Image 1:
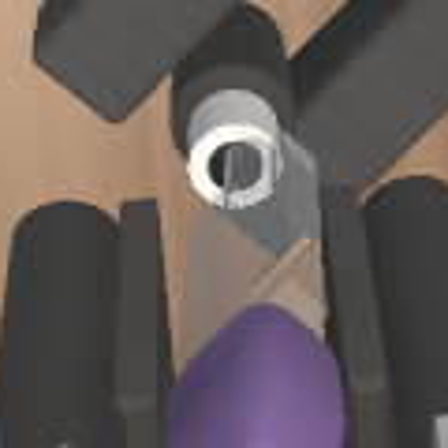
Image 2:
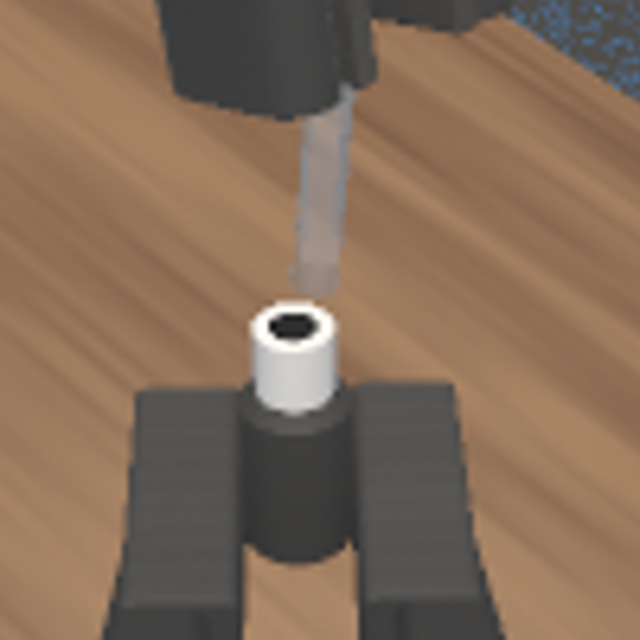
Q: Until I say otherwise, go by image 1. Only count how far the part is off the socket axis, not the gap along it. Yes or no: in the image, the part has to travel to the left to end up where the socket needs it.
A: Yes

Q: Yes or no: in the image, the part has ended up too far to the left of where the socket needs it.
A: No

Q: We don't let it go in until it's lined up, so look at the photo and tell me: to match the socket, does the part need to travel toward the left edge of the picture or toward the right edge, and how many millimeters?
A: Toward the left edge, 1.2 mm

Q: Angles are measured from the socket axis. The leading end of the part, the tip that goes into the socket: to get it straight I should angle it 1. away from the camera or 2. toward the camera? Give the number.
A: 2

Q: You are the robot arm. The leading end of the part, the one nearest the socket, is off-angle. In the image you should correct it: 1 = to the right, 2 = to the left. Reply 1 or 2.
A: 2

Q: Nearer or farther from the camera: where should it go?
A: farther
